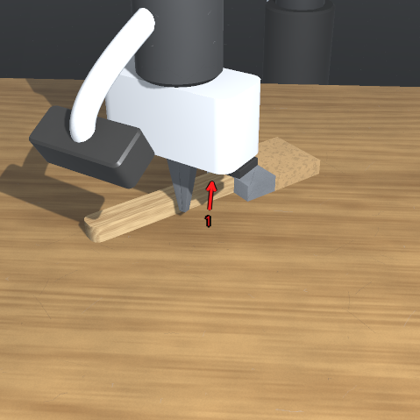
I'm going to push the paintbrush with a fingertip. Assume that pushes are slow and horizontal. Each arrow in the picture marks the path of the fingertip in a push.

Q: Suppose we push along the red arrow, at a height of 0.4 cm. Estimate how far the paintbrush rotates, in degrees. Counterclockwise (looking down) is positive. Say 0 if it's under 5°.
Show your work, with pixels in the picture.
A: The push goes from (209, 208) to (212, 182).
In the picture, it goes mostly up.
The center of mass is at (225, 180).
The push's line passes left of the center of mass.
Pushing up, left of the center of mass, turns it clockwise.
Answer: -13
